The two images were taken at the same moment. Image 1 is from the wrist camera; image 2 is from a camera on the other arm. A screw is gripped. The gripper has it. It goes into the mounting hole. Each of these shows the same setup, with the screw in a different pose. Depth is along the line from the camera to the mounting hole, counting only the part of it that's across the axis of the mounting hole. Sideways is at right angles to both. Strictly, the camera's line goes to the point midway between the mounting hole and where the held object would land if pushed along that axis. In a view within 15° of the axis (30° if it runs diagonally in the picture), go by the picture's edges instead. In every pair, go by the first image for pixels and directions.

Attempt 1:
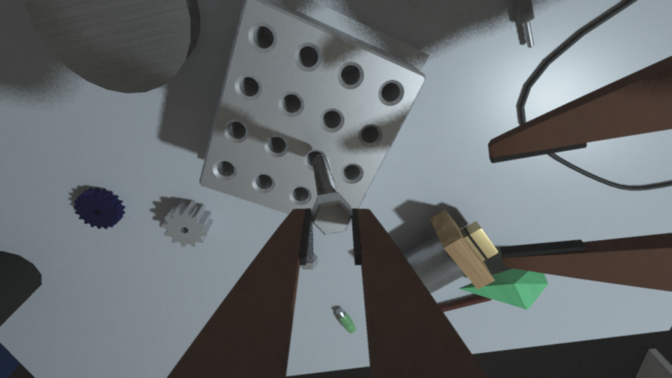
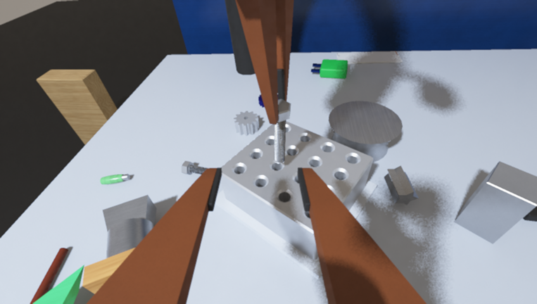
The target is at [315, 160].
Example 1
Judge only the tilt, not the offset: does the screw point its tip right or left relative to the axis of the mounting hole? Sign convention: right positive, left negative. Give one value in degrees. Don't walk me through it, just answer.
-5
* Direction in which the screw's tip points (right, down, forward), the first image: [-0.12, -0.43, 0.90]

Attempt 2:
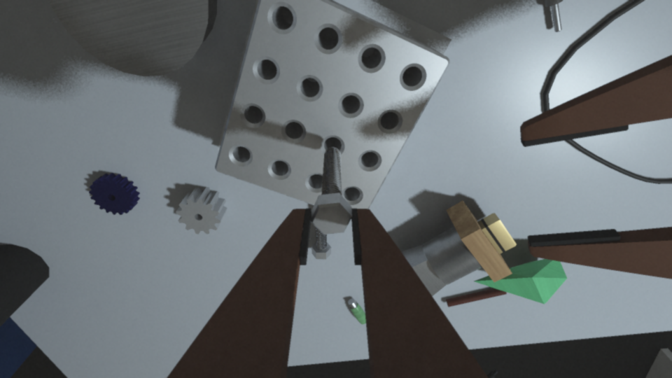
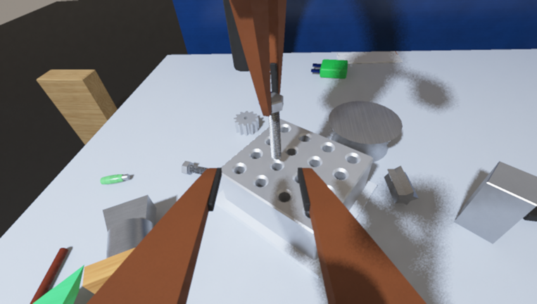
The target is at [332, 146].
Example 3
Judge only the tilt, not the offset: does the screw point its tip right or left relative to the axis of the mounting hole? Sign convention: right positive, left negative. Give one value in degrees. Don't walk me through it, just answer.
0
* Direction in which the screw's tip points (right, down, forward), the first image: [0.00, -0.50, 0.86]

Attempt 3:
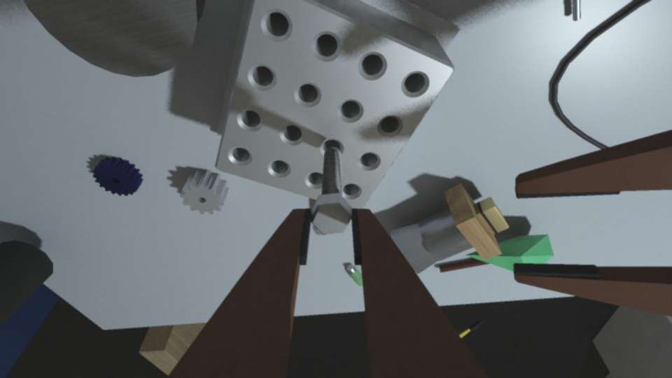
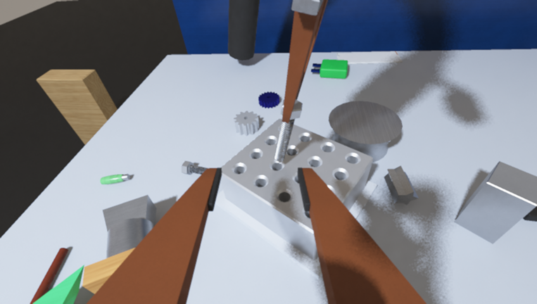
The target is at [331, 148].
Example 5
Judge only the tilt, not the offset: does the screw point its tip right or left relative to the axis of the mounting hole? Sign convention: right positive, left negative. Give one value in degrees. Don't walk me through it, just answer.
0
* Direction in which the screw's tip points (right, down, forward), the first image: [0.00, -0.50, 0.86]

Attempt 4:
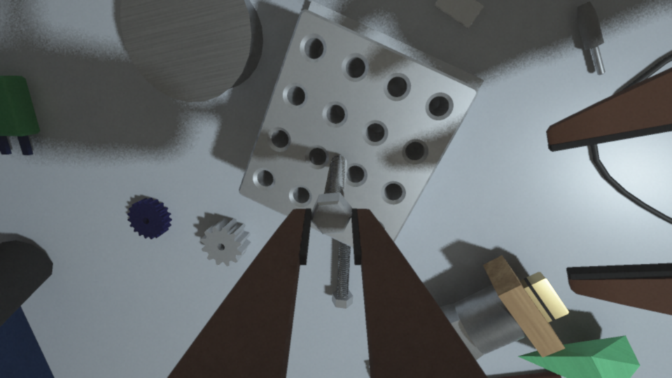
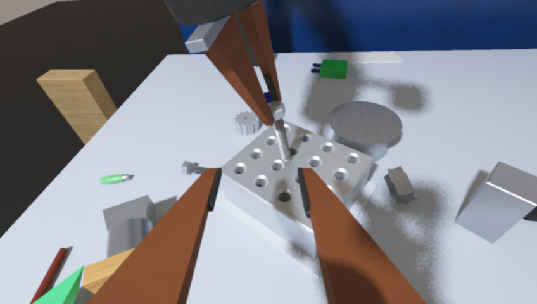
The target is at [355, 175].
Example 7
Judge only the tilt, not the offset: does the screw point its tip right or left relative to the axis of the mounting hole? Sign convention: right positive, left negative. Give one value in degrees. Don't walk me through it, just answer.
-8
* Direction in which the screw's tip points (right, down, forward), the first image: [0.06, -0.43, 0.90]

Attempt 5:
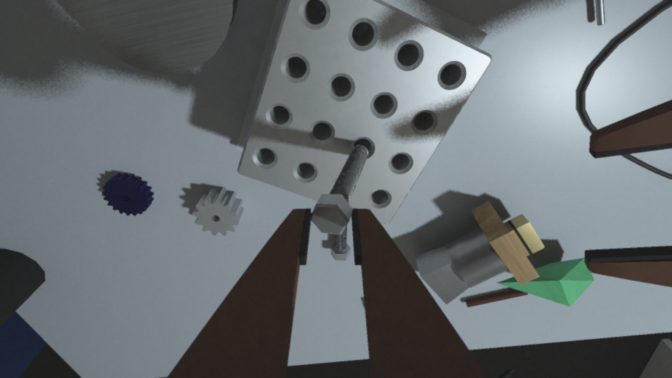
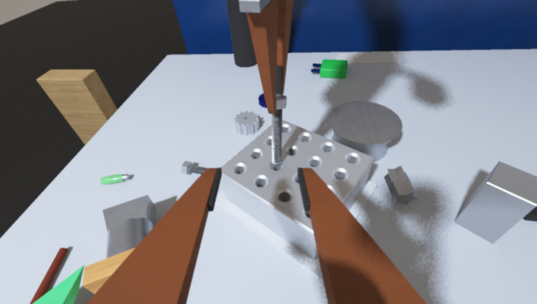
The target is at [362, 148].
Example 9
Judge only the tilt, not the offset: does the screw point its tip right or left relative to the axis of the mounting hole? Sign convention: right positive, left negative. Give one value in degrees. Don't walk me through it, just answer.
15
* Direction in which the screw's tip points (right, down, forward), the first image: [0.26, -0.52, 0.81]
